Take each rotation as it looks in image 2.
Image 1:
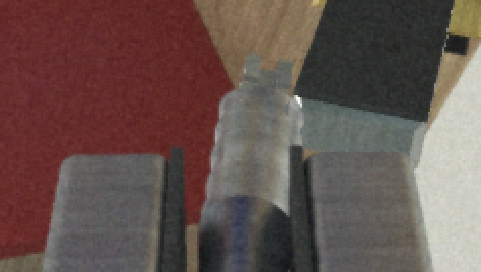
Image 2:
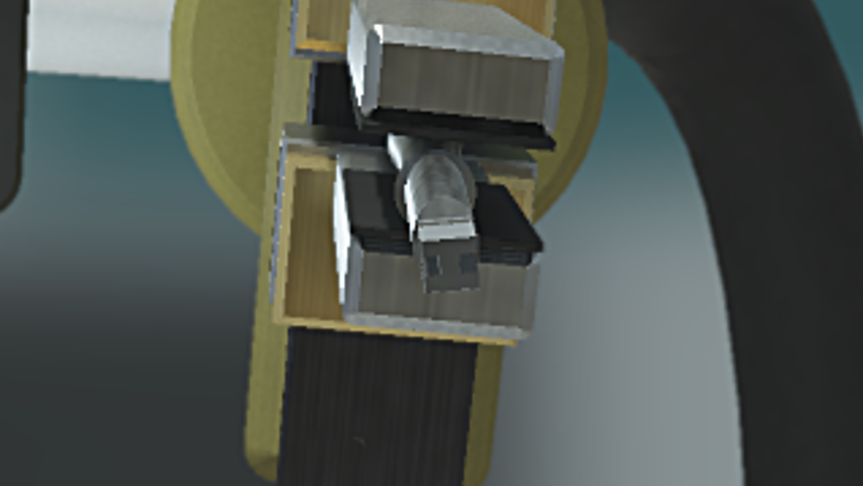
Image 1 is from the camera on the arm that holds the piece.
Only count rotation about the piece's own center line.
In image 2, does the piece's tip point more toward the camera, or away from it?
toward
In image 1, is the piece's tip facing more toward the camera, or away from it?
away
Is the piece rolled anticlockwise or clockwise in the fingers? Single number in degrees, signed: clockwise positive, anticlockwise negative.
-11
